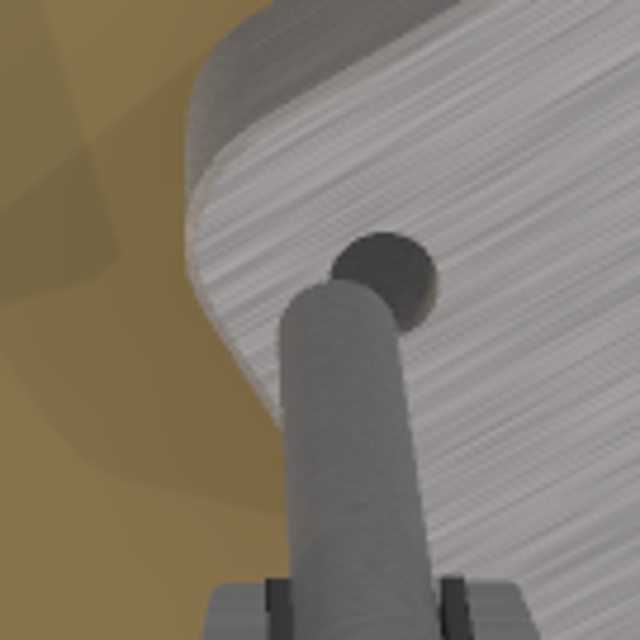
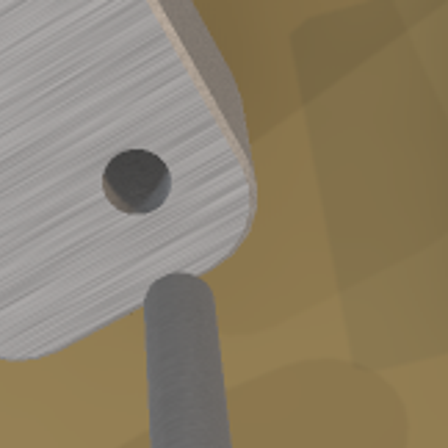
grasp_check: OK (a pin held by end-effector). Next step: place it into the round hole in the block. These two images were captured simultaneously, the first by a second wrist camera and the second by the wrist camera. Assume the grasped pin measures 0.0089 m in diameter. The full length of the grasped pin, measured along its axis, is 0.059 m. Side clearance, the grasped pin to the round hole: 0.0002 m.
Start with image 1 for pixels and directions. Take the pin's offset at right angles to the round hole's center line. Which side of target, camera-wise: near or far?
Near.
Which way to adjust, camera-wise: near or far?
Far.
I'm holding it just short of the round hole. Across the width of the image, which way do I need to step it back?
To the right.
